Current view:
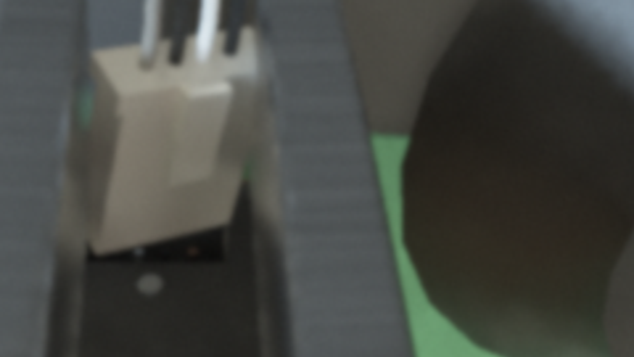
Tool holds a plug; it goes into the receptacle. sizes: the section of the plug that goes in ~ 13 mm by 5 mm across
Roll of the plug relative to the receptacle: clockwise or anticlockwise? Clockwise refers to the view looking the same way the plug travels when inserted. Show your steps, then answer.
Across its leading end, its midline runs from (84, 236) to (215, 206)
Matched to the receptacle, that would run from (78, 212) to (223, 229)
So it's rolled about 27° anticlockwise
Answer: anticlockwise
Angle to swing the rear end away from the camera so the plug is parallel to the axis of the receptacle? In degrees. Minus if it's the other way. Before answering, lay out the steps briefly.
Leading end at (151, 221)
10 mm back along its center line: (170, 140)
If it were straight, that would be at (150, 139)
The difference has a component of 0.2 px further from the camera
At about 7.9 px/mm, that's 0.2 / 7.9 = 0.0 mm
Its rear end leans asin(0.0 / 10) = 0° that way
Answer: 0
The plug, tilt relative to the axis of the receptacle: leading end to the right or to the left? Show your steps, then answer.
Leading end at (151, 221)
10 mm back along its center line: (170, 140)
If it were straight, that would be at (150, 139)
The difference has a component of 19.7 px to the right
At about 12.03 px/mm, that's 19.7 / 12.03 = 1.6 mm
Its rear end leans asin(1.6 / 10) = 9° that way, so its leading end points to the left
Answer: left
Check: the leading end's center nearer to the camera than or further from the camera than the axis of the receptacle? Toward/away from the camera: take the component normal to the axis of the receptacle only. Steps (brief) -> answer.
Leading end at (151, 221), receptacle at (151, 240)
Gap along the axis ≈ 3.8 mm
Pushed straight in, it lands at (151, 249)
Its miss has a component of 9.4 px nearer to the camera
Scale that way ≈ 7.86 px/mm
Offset = 9.4 / 7.86 = 1.2 mm
Answer: nearer
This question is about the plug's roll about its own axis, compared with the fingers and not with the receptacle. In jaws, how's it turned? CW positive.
-27°
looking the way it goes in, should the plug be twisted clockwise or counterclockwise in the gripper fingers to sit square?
clockwise
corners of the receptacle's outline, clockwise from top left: (78, 217), (225, 218), (227, 262), (74, 261)
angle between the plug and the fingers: 91°
